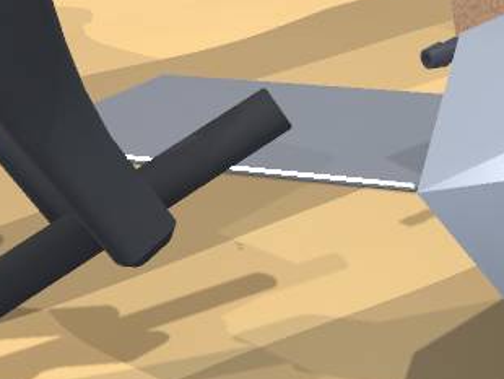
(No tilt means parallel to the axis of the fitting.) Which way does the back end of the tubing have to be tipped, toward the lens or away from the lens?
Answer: Toward the lens
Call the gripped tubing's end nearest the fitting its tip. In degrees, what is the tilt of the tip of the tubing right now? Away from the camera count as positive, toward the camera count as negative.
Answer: -28°
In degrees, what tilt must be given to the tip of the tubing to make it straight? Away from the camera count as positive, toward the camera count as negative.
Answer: +28°
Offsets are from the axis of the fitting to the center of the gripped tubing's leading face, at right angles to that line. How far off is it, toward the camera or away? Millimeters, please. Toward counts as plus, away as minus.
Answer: -1.3 mm
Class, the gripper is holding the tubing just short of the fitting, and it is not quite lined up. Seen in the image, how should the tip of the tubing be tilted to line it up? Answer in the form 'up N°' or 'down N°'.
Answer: down 15°
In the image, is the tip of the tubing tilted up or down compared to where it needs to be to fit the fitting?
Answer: up
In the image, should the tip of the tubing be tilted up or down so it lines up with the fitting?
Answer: down
